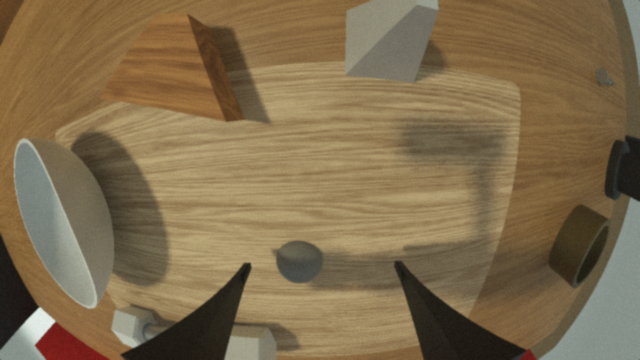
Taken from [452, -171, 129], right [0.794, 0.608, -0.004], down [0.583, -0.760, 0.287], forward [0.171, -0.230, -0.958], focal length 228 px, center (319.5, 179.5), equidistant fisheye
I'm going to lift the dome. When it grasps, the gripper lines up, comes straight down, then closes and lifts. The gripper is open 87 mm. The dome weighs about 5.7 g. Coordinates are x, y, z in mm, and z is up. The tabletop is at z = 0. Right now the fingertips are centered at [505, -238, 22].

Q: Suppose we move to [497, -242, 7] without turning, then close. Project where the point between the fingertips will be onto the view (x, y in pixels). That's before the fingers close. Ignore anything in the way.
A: [309, 251]

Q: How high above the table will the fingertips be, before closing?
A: 7 mm

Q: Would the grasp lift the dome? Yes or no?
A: No
